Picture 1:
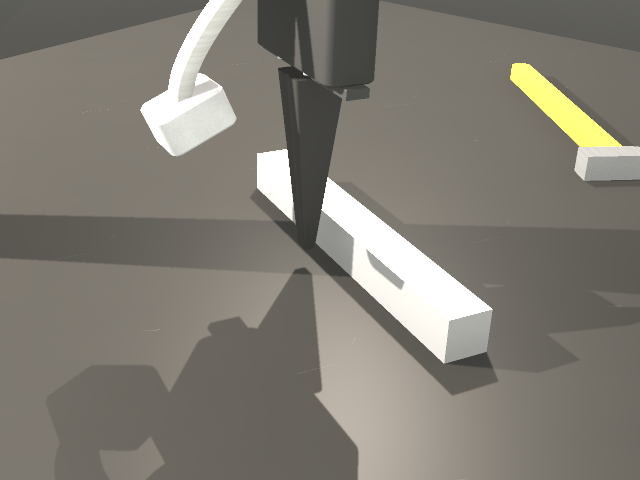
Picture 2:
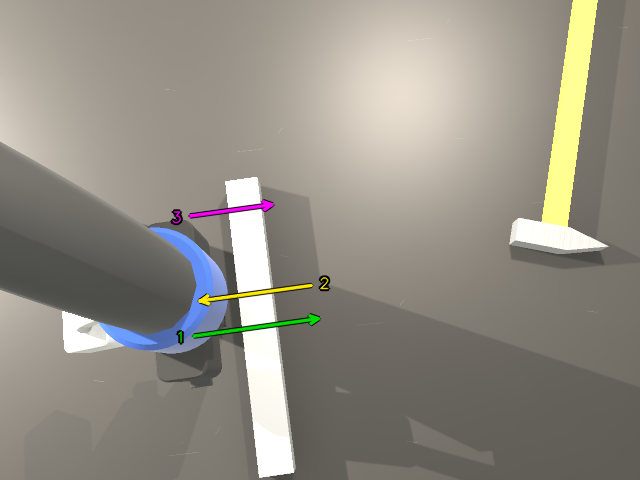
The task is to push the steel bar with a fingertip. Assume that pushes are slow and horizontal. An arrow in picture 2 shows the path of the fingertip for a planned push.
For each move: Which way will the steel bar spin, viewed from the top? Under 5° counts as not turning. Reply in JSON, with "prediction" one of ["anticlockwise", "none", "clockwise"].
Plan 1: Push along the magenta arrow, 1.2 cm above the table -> {"prediction": "clockwise"}
